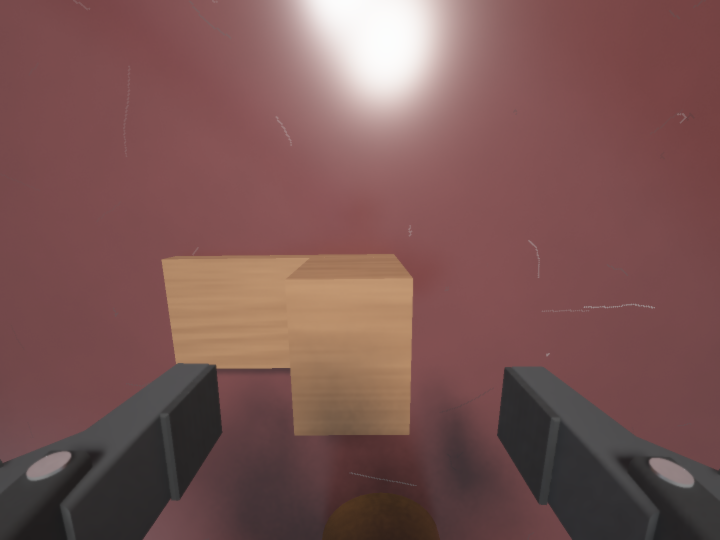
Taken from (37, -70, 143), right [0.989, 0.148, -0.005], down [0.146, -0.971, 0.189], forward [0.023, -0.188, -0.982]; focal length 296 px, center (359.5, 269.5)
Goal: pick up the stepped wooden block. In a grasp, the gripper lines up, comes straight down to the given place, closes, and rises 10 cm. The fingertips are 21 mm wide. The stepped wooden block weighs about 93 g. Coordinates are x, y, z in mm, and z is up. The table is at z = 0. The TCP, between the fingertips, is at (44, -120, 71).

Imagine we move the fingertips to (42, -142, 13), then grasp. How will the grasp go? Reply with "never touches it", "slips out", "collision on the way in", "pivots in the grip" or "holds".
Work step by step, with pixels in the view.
Open fingertips: (269, 364) and (428, 365)
Their height above the table: 13 mm
Way in: clear.
The fingers overlap it by 42 mm from their tips.
Width at the pads: 38 mm
Once gripped, the pads press on it head-on.
Weight: about 93 g
Center of mass: (323, 324), 28 mm horizontally from the middle of where it's gripped
The pads can hold that.
Answer: holds

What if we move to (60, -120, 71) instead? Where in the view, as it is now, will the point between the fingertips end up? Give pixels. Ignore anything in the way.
(415, 407)

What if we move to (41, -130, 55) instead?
(346, 396)

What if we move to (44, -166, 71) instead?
(337, 537)

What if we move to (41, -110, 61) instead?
(352, 347)

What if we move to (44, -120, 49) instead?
(360, 360)
